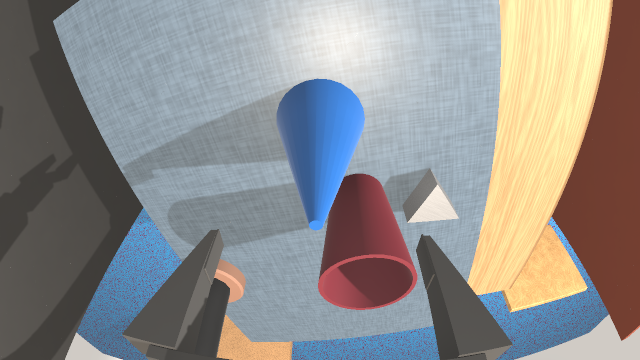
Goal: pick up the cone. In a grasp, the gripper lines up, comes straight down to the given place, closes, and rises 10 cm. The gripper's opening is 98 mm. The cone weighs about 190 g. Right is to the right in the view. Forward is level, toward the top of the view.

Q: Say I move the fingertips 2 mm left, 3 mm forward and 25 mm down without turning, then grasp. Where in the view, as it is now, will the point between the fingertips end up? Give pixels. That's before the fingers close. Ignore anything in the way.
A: (316, 202)

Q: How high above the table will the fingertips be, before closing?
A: 113 mm

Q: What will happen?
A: It's held firmly, and lifts cleanly.
